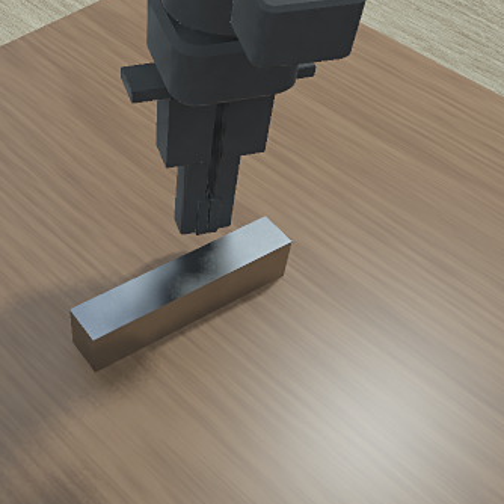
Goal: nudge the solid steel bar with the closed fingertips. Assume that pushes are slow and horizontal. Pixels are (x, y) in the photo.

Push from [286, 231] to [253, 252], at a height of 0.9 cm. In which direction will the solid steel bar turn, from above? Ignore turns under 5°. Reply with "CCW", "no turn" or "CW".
no turn
